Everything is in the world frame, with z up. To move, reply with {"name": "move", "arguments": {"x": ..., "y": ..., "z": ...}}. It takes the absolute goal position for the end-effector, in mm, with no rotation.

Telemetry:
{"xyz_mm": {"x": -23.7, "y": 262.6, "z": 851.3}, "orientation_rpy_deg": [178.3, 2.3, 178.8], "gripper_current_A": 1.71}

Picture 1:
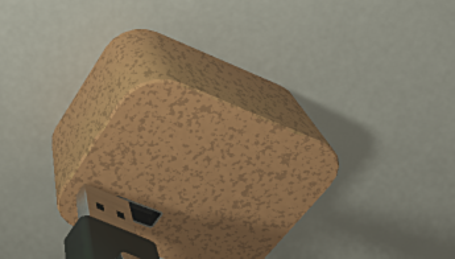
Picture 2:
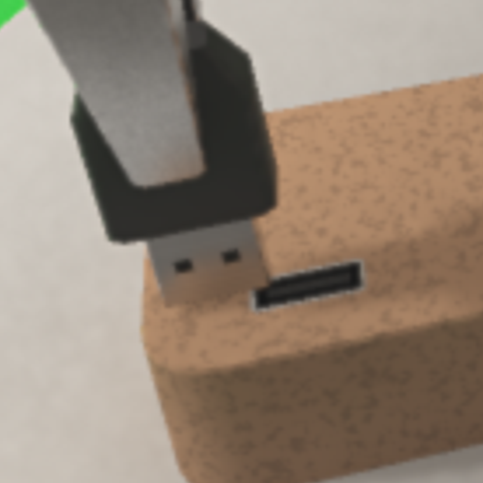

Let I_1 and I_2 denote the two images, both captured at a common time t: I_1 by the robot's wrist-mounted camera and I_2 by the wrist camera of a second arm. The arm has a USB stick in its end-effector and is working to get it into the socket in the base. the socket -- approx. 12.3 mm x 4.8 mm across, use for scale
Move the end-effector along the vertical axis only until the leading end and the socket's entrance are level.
{"name": "move", "arguments": {"x": -23.7, "y": 262.6, "z": 850.0}}
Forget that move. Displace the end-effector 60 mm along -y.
{"name": "move", "arguments": {"x": -23.7, "y": 202.6, "z": 851.3}}
